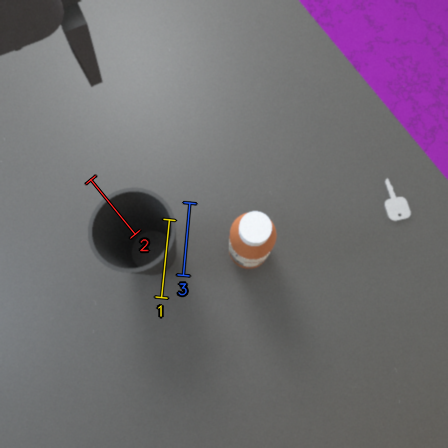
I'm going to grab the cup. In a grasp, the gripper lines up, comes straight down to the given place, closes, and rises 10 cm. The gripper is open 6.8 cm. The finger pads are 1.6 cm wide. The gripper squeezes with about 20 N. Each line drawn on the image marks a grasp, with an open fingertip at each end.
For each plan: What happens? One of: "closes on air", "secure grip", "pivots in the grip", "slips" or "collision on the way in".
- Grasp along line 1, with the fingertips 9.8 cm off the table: collision on the way in
